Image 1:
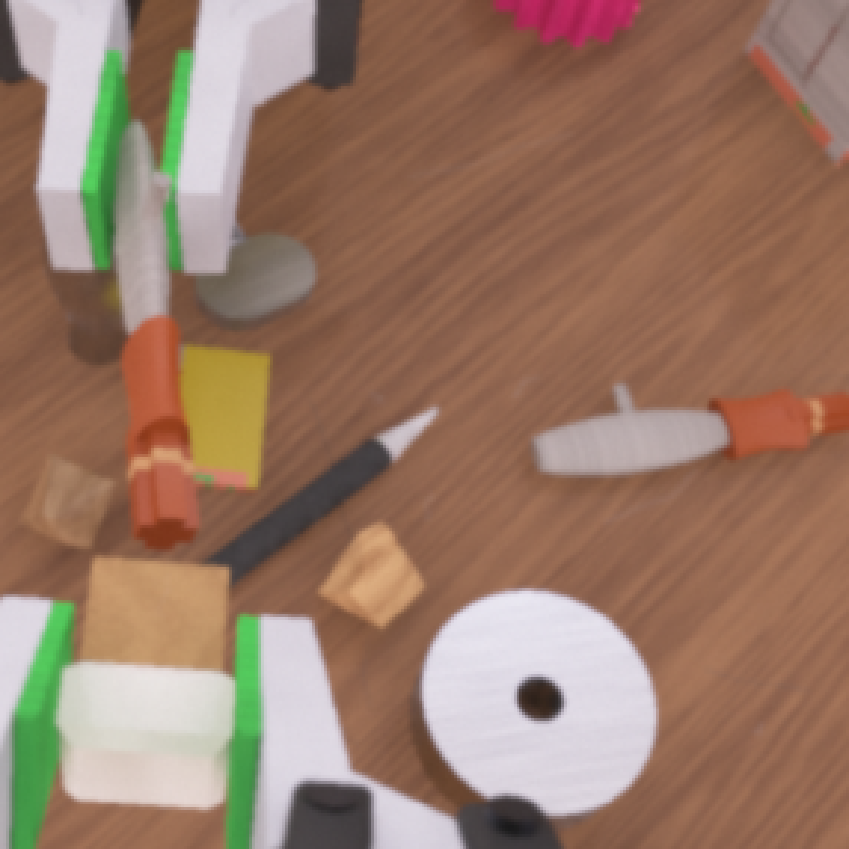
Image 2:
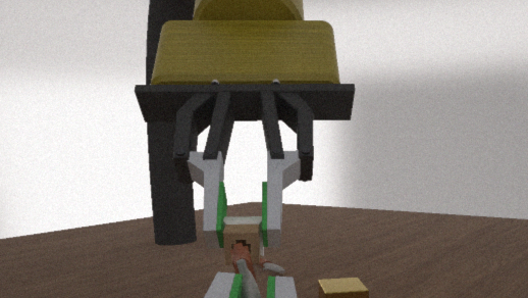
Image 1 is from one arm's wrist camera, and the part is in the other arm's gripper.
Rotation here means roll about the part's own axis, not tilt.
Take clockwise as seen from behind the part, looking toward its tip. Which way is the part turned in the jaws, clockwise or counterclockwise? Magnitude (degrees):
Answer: 18° counterclockwise
